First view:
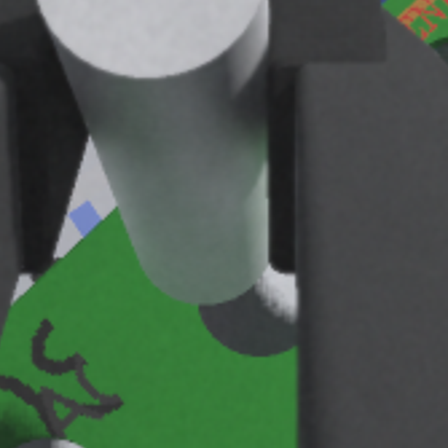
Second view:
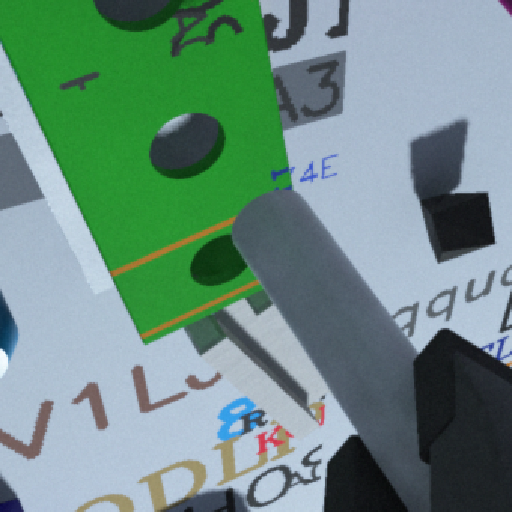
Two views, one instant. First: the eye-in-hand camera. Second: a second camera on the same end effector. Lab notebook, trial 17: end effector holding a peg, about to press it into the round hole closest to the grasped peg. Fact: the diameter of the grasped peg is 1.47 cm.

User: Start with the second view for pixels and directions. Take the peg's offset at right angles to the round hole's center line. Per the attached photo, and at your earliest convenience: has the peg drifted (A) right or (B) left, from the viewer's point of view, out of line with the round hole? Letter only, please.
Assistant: A

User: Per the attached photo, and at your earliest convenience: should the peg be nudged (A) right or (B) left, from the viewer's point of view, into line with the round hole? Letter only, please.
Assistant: B

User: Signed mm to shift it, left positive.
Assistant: 4 mm

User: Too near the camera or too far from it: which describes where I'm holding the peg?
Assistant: Too near the camera.

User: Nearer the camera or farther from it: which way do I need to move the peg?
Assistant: Farther from it.

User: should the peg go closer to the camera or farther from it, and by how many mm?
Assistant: farther from the camera, 2 mm
